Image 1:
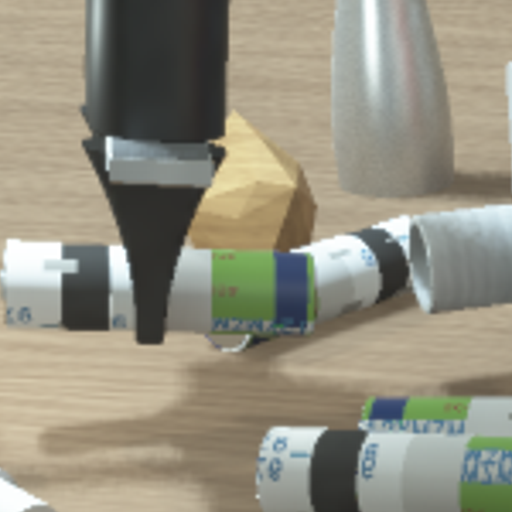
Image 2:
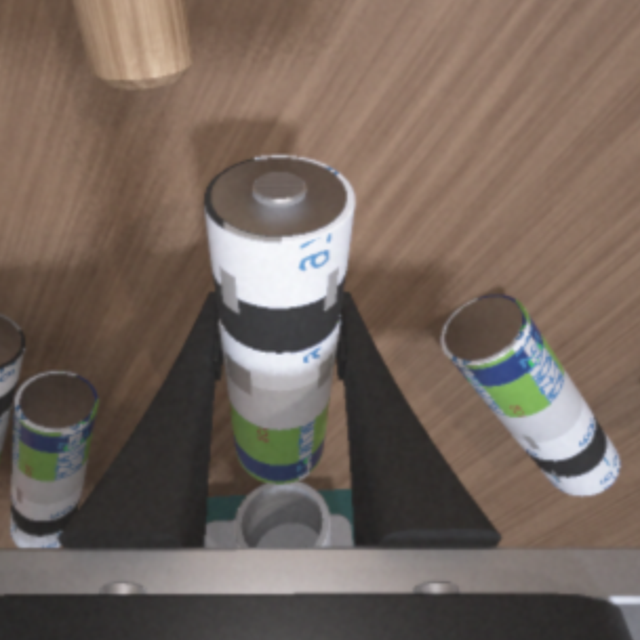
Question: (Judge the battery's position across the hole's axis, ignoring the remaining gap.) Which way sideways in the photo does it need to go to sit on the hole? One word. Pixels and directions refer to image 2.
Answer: left
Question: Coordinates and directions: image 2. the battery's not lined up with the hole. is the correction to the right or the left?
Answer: to the left
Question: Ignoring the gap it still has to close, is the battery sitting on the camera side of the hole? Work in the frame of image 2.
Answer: No
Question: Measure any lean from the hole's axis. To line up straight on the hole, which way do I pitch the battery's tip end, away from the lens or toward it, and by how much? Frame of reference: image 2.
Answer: Toward the lens, 8.8°
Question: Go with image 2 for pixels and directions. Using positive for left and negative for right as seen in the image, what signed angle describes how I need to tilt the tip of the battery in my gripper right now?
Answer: -5.2°
